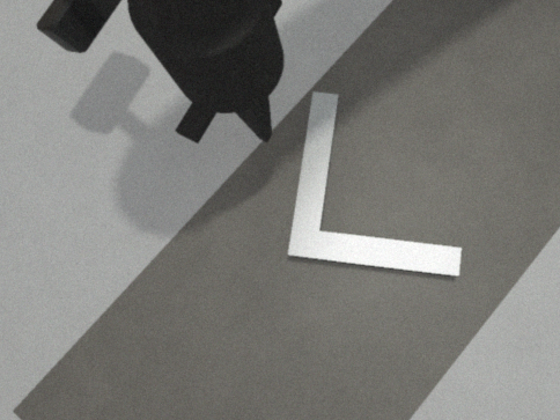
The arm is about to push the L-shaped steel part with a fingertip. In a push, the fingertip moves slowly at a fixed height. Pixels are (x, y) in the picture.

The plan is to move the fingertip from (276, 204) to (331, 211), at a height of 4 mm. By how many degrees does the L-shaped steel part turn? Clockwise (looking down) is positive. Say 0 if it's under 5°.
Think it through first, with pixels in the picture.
In the picture, it goes mostly right.
The center of mass is at (346, 209).
The push's line passes through the center of mass.
Pushing right, through the center of mass, slides it with almost no turn.
Answer: 0
